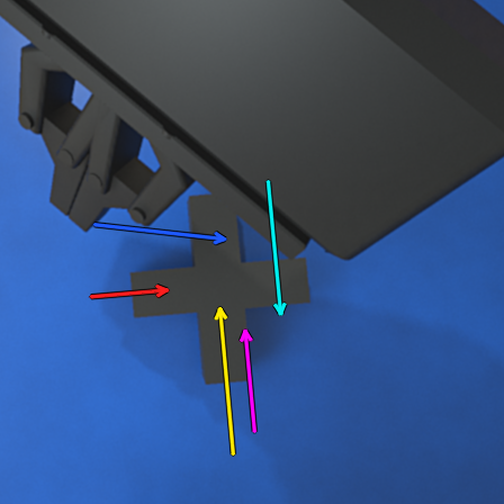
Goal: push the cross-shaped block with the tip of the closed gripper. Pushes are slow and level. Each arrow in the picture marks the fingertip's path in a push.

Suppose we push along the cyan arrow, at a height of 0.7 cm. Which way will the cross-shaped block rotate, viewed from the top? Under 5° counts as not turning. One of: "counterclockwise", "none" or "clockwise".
clockwise
